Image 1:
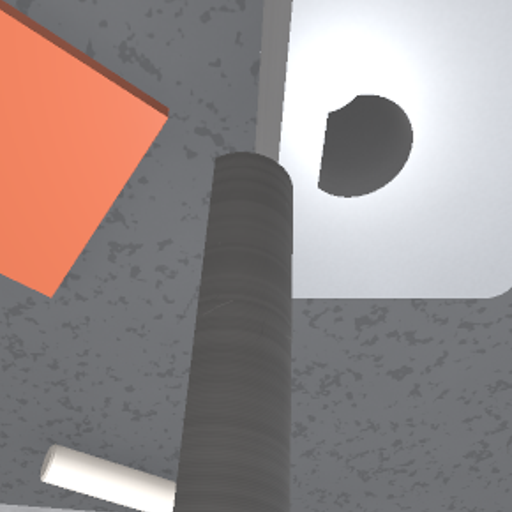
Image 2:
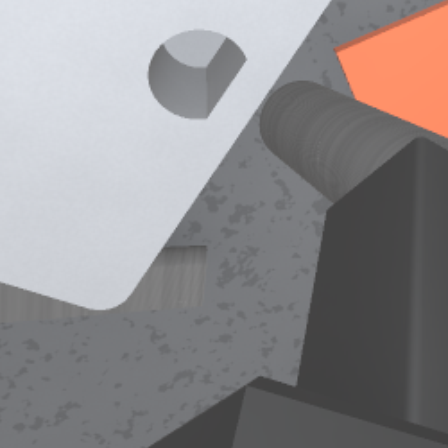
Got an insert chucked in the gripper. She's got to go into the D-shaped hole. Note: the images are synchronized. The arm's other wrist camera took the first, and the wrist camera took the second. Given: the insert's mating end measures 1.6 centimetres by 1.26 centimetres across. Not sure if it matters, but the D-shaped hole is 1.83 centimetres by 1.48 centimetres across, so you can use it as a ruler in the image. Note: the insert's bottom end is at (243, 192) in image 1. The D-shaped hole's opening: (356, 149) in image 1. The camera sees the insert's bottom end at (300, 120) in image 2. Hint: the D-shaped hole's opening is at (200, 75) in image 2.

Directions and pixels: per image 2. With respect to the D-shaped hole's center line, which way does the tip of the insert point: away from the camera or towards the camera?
Away
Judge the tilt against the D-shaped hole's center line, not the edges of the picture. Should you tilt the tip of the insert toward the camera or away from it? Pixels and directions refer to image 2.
toward
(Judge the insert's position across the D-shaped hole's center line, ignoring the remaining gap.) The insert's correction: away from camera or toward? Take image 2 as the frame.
Toward the camera.
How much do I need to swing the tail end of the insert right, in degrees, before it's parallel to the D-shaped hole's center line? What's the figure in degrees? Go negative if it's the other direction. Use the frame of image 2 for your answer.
-12
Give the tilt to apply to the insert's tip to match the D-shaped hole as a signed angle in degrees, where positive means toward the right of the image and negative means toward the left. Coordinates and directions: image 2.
+12°
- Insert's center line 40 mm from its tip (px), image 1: (226, 412)
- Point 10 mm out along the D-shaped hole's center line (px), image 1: (368, 177)
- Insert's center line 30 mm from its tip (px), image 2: (366, 160)
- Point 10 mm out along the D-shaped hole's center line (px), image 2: (199, 91)
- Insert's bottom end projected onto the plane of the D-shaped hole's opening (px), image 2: (294, 106)
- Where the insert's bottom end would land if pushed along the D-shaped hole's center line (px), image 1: (241, 168)
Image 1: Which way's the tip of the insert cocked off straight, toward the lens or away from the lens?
Toward
